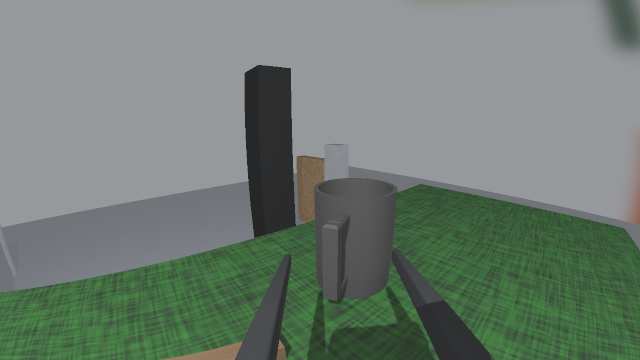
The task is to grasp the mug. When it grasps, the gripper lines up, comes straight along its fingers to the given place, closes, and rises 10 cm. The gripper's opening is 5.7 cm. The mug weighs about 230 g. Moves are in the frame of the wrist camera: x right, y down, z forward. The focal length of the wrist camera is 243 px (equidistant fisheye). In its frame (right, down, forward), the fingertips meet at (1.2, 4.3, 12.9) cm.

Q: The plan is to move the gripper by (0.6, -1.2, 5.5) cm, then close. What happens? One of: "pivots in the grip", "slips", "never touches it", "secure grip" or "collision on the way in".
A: secure grip
